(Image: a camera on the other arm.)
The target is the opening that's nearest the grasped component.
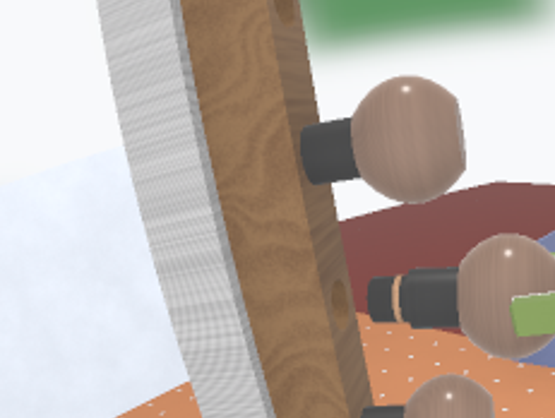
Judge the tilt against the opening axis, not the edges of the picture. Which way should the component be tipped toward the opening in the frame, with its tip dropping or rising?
dropping
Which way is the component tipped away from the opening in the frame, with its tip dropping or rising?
rising
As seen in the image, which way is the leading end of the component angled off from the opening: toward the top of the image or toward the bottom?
top
